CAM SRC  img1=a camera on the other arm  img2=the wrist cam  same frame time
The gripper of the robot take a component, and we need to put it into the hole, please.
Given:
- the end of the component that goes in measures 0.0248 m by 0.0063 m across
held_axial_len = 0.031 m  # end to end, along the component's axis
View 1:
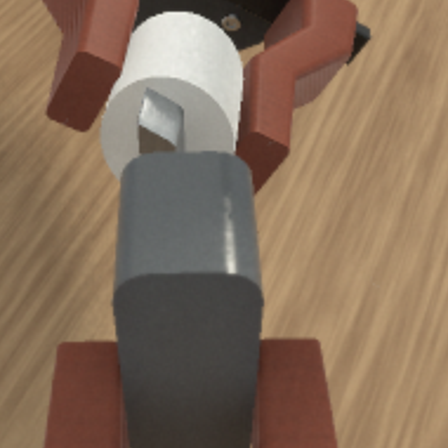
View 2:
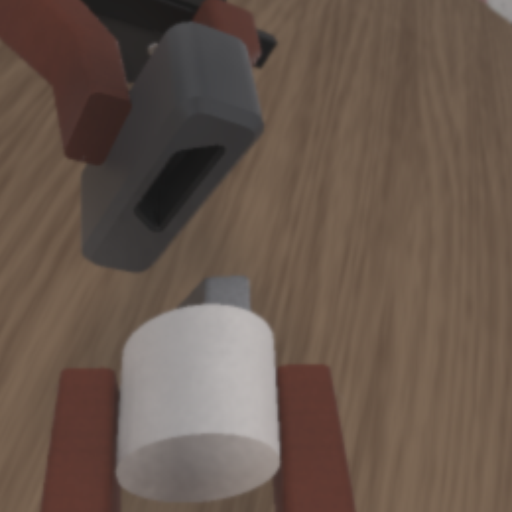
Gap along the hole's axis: 22.3 mm
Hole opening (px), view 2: (172, 188)
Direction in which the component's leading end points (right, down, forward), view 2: [0.00, -0.88, 0.47]
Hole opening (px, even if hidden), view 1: (191, 257)
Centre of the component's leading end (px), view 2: (196, 307)
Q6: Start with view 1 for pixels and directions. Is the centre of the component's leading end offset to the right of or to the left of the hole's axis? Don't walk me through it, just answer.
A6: Left
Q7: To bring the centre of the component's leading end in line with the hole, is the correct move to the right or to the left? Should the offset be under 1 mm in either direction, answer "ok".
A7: Right
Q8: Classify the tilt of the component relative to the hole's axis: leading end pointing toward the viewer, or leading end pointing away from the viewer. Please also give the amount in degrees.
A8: 2° away
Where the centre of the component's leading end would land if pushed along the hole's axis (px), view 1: (158, 278)
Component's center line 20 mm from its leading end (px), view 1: (174, 109)
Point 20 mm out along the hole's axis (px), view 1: (189, 169)
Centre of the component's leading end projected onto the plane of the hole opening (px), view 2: (185, 207)
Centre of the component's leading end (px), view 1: (159, 180)
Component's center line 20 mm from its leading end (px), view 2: (196, 409)
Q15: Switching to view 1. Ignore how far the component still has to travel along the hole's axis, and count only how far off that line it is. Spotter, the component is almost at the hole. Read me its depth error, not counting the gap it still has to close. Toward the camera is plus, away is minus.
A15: -4.4 mm
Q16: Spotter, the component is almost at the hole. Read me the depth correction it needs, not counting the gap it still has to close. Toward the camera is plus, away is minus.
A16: +4.4 mm
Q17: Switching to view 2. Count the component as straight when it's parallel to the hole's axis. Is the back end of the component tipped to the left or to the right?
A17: left
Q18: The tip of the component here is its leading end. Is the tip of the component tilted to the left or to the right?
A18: The tip is tilted to the right.
